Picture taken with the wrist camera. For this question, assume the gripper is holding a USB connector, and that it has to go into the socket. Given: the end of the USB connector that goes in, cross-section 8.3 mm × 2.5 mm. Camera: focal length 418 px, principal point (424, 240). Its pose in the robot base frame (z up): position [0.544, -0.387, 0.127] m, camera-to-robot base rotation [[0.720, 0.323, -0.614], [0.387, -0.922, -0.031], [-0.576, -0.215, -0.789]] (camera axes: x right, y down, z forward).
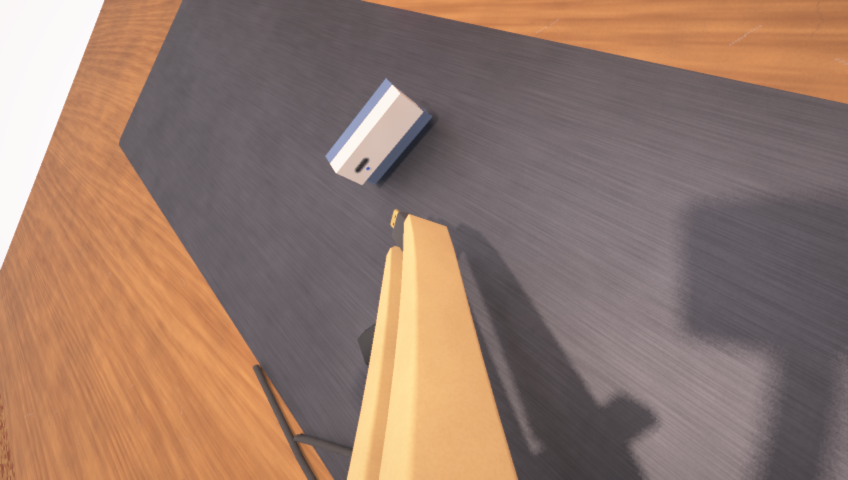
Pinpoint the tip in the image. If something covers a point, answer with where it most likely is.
(394, 217)

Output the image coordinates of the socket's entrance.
(361, 165)

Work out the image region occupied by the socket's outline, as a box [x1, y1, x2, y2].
[355, 158, 368, 172]

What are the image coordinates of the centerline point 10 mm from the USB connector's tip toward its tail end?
(402, 227)

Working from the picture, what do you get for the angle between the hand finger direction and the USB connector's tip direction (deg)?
24°

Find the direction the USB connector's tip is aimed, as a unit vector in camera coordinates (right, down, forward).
[-0.37, -0.47, 0.80]

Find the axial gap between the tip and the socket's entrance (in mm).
41.3 mm

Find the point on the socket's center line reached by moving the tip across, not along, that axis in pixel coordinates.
(399, 219)

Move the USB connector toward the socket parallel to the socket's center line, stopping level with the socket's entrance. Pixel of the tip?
(357, 163)

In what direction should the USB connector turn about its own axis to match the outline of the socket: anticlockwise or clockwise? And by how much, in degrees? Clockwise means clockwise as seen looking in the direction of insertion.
clockwise, 23°

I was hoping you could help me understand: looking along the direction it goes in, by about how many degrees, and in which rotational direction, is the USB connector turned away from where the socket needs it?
23° counterclockwise

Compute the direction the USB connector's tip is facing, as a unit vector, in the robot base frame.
[-0.91, 0.26, -0.32]

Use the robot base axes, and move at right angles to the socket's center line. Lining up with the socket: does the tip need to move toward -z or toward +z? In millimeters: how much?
-z, 3.2 mm

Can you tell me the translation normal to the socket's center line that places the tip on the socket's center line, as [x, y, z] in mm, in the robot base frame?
[0.0, 0.1, -3.2]

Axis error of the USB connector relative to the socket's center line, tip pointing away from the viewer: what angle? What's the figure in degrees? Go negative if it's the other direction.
21

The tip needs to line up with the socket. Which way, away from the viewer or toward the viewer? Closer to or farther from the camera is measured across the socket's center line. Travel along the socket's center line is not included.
away

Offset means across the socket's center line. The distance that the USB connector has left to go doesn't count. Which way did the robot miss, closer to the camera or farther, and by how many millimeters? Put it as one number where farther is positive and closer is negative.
-2.9 mm

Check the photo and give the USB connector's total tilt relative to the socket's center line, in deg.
21°
